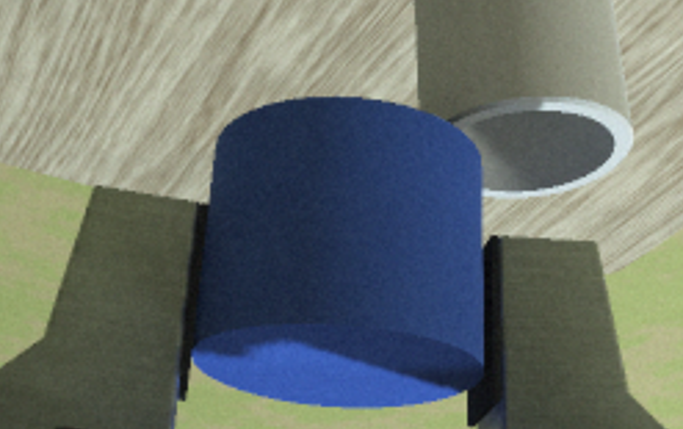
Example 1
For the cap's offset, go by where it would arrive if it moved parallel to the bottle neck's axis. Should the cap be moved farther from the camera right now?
Yes
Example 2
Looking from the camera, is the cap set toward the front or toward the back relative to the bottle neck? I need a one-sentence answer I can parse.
It is set toward the front.
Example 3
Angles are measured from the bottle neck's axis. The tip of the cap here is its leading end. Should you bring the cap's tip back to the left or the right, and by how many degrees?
The left, 3°
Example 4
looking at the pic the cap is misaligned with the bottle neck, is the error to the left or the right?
to the left
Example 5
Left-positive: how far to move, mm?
-16.8 mm
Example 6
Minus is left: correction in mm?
16.8 mm
